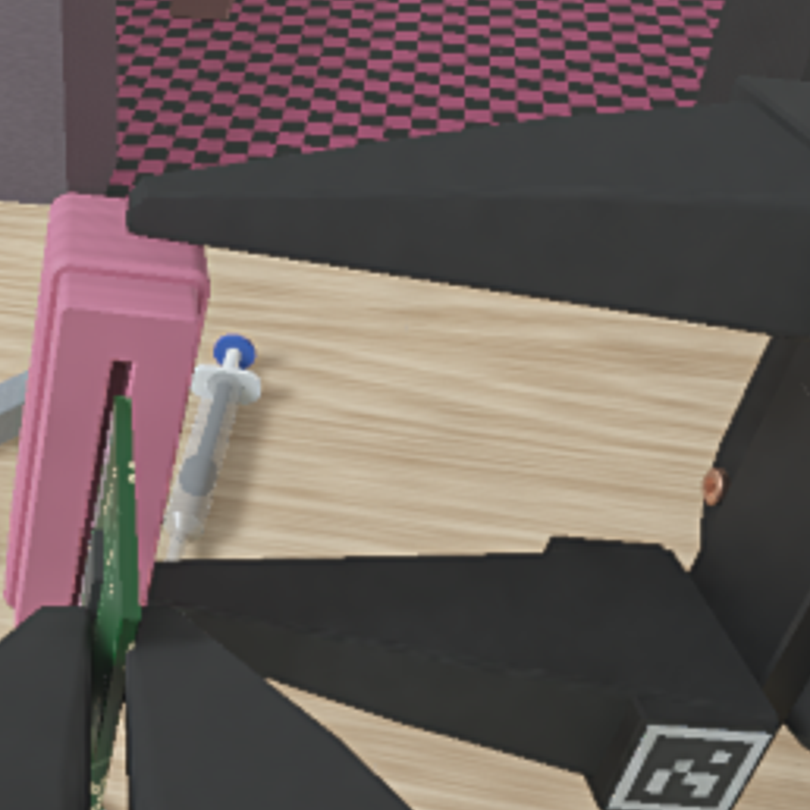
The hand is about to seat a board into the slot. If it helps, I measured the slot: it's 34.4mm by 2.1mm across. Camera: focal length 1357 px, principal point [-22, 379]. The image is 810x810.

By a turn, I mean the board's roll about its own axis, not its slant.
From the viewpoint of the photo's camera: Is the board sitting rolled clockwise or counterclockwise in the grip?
Clockwise

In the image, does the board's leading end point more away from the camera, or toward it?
Away
